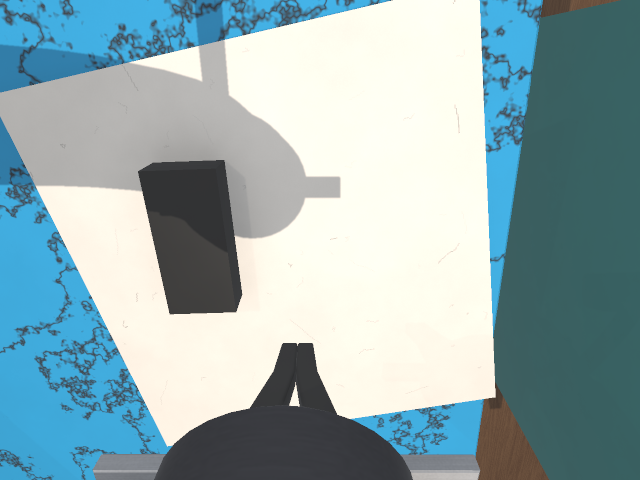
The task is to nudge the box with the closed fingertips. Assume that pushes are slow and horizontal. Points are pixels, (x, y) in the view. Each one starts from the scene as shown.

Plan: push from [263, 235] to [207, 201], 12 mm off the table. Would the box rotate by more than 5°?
Yes

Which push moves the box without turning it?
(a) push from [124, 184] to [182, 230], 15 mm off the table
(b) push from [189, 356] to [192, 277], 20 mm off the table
(b)

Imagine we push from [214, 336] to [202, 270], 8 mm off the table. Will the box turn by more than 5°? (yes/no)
no

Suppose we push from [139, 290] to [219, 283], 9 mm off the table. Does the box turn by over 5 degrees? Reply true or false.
true

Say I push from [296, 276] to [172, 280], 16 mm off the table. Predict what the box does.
It slides, and turns clockwise by about 45° (seen from above).

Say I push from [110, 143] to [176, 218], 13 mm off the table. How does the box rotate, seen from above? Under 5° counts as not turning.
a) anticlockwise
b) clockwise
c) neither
b
